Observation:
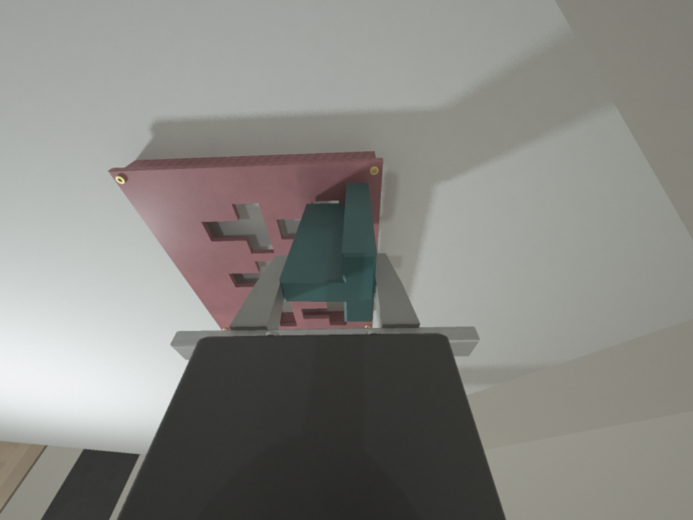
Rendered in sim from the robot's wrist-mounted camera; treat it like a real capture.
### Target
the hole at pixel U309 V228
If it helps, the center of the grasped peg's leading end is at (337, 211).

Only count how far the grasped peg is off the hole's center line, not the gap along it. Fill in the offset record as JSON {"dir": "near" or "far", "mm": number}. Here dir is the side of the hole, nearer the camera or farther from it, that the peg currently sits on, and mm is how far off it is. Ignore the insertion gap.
{"dir": "near", "mm": 20.3}
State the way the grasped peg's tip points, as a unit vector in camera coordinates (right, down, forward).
[0.03, -0.60, 0.80]
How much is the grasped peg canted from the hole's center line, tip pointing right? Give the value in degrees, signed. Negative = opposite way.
2.7
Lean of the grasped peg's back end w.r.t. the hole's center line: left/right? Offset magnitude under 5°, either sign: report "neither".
neither
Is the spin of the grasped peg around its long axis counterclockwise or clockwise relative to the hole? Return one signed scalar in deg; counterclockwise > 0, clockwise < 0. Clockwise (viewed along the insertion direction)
-0.6
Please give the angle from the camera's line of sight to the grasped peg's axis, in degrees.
26.2
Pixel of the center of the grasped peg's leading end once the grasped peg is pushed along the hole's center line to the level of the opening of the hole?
(337, 208)
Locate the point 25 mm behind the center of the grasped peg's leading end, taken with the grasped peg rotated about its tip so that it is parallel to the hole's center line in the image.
(336, 234)
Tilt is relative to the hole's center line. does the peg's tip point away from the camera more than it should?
yes
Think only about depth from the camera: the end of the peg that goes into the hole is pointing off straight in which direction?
Away from the camera
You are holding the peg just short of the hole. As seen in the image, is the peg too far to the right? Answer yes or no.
Yes
